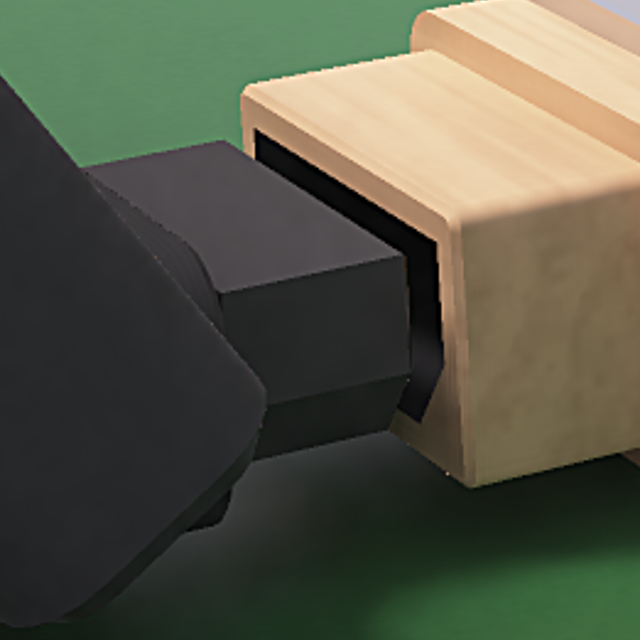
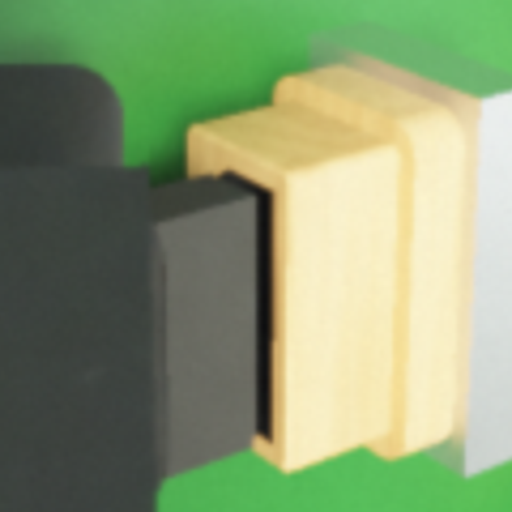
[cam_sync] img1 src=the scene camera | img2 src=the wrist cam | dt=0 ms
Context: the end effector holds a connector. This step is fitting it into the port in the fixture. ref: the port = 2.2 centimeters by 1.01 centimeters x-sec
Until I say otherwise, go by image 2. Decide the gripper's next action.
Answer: It's lined up and straight, so push it straight in.
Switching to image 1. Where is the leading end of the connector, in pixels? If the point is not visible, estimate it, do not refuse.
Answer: (321, 288)
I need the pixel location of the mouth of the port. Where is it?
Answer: (348, 280)
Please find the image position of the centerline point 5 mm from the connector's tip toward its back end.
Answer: (225, 309)
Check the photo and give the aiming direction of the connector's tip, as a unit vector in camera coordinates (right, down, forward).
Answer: [0.85, -0.16, 0.49]
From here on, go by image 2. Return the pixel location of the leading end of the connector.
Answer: (220, 301)
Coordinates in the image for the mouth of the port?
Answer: (235, 299)
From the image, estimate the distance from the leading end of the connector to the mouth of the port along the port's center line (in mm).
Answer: 1.4 mm
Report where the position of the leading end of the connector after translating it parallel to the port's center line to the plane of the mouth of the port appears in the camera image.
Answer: (234, 297)
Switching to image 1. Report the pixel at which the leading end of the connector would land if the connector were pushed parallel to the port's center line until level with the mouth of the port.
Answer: (347, 283)
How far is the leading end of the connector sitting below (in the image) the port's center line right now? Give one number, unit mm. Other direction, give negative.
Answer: +0.1
